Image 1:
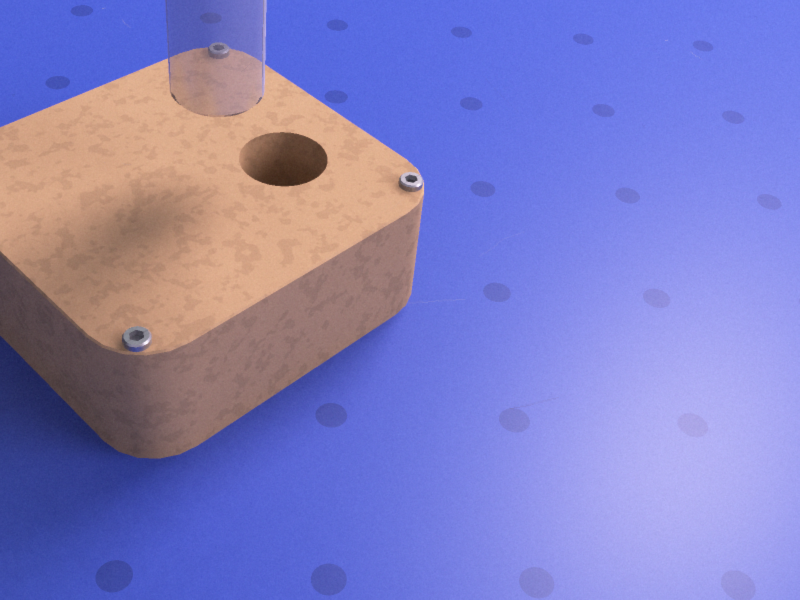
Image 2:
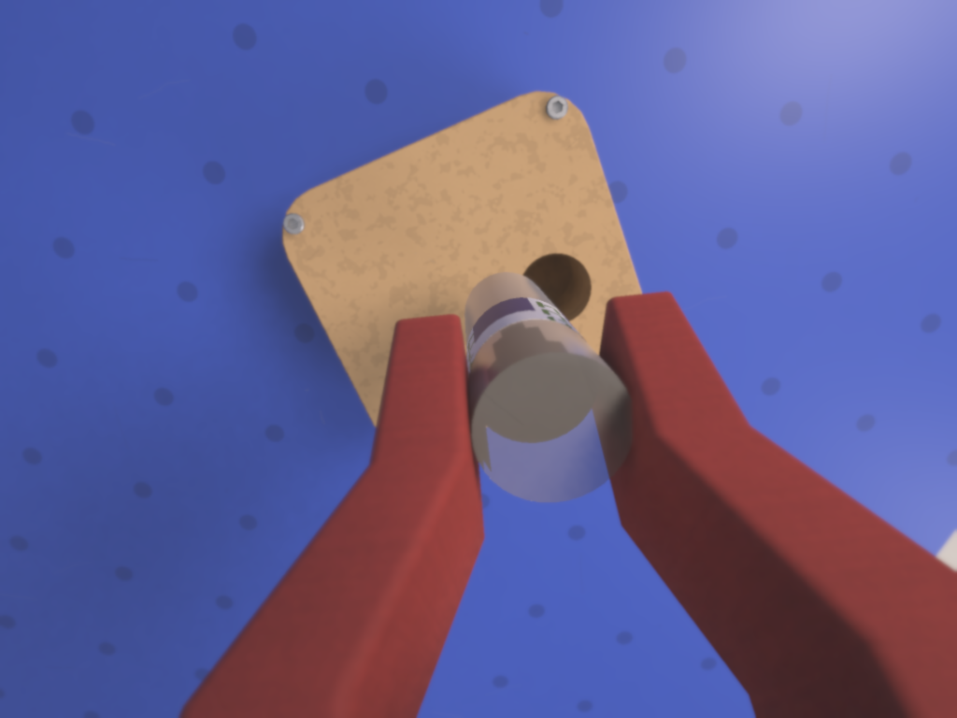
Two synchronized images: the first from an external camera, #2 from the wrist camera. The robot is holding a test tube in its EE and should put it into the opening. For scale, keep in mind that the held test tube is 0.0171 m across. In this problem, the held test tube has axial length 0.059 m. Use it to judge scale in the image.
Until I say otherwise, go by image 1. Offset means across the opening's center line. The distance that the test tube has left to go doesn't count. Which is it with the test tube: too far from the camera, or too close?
Too close to the camera, 5 mm.
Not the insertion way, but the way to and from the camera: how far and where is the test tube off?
5 mm too close to the camera
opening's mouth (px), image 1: (283, 158)
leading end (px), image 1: (217, 92)
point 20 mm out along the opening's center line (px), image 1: (284, 73)
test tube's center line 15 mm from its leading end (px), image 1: (216, 19)
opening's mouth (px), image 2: (555, 289)
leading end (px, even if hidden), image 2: (505, 312)
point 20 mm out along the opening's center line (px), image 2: (569, 306)
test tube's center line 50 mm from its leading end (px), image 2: (540, 399)
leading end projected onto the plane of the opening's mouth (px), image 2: (500, 295)
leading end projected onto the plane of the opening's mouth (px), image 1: (220, 174)
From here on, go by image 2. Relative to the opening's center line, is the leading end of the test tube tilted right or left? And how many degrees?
left, 1°
